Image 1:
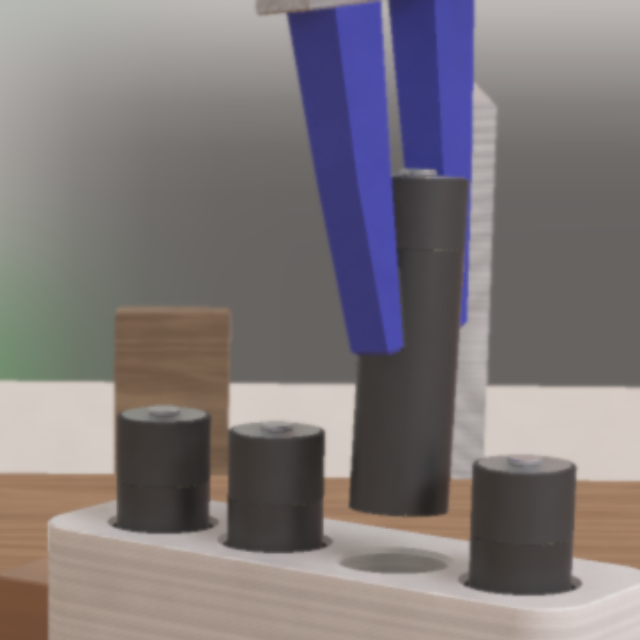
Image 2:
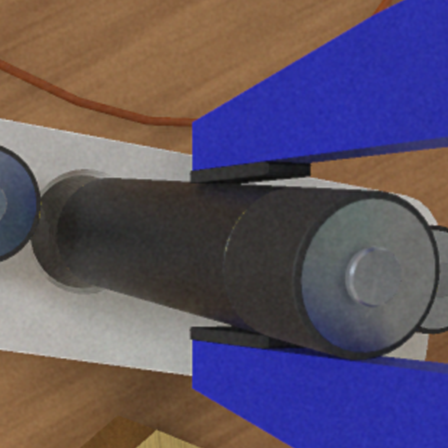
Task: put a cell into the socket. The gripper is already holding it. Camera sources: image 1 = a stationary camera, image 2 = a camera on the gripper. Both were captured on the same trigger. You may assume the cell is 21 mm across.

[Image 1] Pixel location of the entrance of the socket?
(393, 560)
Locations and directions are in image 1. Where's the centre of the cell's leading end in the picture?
(398, 510)
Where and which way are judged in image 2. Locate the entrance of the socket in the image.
(85, 231)
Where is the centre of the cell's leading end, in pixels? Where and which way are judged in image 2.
(106, 232)
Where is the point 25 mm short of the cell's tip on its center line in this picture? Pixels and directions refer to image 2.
(175, 243)
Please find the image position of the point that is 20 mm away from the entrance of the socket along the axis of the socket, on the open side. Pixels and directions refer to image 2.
(133, 231)
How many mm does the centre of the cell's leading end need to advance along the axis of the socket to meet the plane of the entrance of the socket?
10.8 mm
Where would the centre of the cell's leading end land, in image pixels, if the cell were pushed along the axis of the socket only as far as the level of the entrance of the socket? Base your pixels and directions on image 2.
(82, 232)
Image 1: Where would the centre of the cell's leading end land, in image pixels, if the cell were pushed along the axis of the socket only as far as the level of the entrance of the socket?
(396, 560)
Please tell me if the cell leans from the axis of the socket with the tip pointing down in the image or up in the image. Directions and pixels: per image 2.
up
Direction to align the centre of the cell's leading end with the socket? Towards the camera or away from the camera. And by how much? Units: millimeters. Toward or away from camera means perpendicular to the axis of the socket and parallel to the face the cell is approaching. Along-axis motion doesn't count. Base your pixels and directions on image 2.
0.7 mm away
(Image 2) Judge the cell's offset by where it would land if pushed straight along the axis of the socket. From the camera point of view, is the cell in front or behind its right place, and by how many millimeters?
In front, 0.7 mm
